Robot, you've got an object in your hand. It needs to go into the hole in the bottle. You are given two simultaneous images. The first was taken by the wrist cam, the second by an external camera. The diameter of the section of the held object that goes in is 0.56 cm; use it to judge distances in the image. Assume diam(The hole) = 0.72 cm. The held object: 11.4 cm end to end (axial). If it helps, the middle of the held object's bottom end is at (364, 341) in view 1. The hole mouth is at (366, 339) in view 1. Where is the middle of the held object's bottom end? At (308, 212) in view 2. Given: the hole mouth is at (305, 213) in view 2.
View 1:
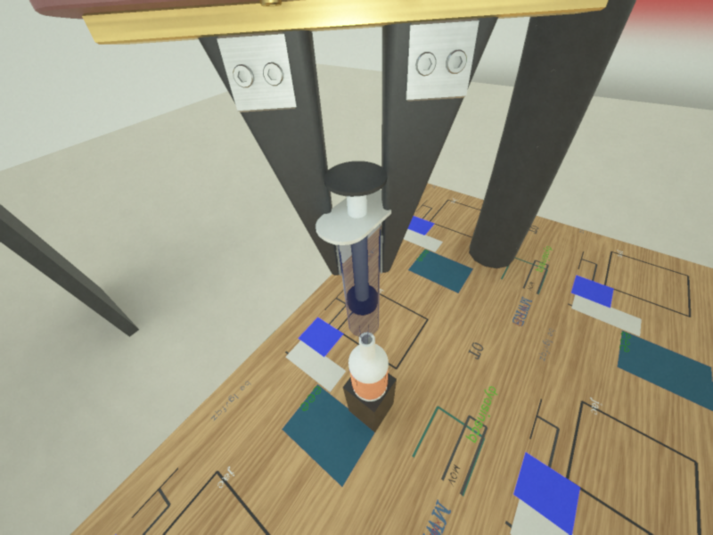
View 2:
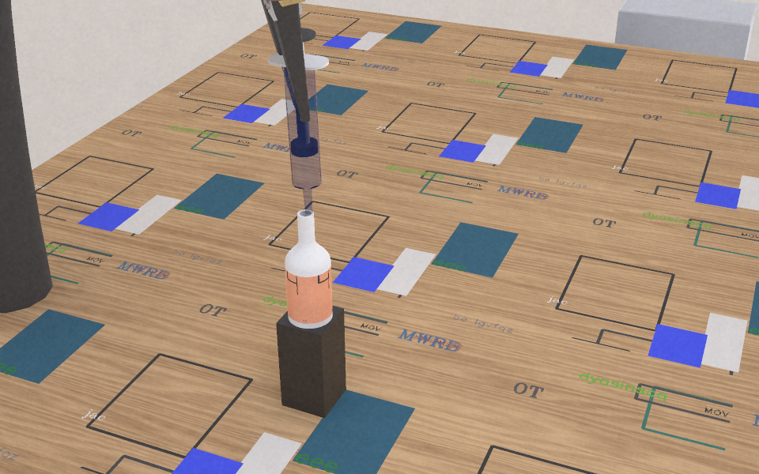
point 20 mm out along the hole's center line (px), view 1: (365, 323)
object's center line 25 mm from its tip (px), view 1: (363, 319)
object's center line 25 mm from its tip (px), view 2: (306, 176)
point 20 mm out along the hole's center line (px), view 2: (304, 184)
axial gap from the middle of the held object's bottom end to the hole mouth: 1 mm
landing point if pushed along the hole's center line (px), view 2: (309, 214)
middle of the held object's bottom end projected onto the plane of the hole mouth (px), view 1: (364, 342)
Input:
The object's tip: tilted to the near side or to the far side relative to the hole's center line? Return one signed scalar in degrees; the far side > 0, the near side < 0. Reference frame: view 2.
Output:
0
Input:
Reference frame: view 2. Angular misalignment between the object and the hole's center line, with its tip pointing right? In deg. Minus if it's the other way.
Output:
1
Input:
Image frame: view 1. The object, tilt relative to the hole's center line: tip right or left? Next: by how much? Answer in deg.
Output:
left, 1°
